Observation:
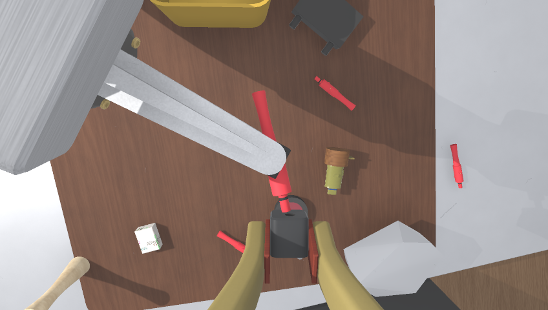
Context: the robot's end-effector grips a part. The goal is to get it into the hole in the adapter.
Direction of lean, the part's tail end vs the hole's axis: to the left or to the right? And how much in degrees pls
13.3° left
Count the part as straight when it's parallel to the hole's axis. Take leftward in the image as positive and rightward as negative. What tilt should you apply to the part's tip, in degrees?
13.3°
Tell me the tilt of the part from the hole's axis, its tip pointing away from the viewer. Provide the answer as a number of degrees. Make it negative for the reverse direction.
-0.1
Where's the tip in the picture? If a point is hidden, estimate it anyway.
(286, 211)
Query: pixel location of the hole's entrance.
(290, 214)
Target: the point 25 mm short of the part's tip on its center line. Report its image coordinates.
(272, 153)
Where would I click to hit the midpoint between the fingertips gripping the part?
(282, 163)
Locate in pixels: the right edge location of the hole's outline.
(295, 214)
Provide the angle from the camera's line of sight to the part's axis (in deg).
77.3
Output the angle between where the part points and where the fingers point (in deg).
48.5
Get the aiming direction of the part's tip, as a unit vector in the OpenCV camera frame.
[0.23, 0.97, 0.05]
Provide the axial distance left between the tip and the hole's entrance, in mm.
1.1
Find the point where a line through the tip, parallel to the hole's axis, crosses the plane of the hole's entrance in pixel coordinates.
(286, 213)
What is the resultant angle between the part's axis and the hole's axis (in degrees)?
13.3
